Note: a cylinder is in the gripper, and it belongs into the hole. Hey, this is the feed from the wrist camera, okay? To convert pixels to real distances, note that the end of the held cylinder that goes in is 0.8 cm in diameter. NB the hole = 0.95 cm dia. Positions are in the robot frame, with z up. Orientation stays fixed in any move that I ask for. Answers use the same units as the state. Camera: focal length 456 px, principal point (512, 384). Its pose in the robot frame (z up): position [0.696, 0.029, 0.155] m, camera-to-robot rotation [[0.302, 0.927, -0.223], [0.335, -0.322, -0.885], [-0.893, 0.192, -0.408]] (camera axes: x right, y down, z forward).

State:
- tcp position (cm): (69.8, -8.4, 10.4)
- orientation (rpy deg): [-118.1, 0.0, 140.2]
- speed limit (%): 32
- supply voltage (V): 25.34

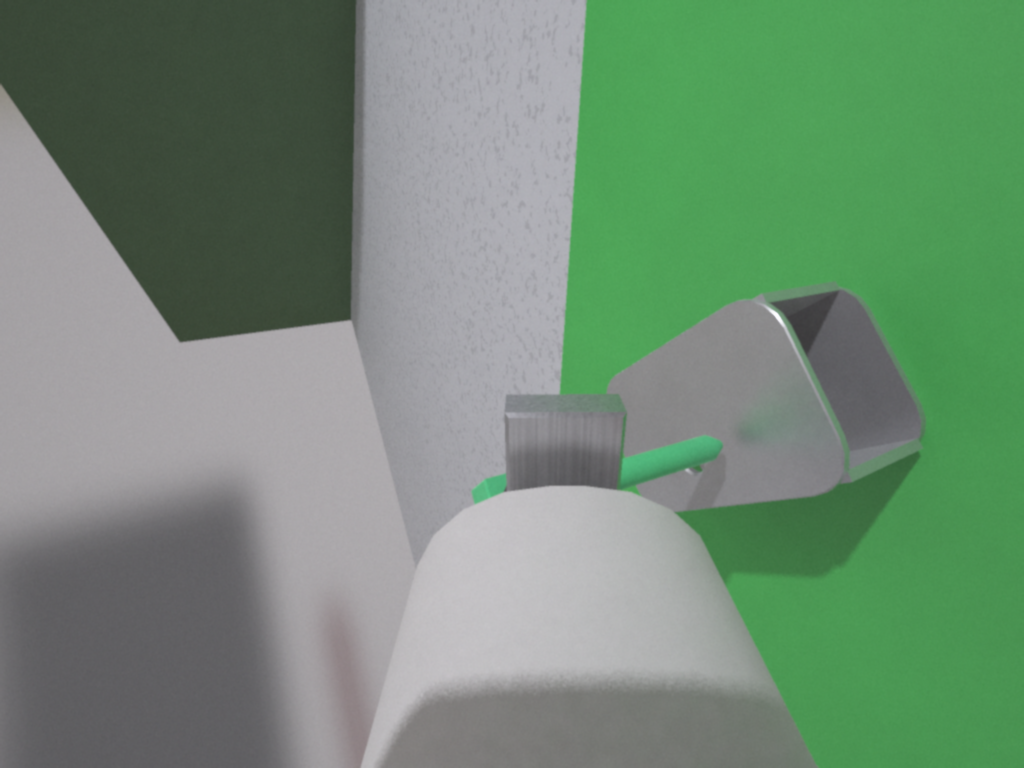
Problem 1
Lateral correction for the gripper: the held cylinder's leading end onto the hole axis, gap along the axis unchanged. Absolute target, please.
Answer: (70.1, -10.3, 10.4)
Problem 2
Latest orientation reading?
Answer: [-118.1, 0.0, 140.2]
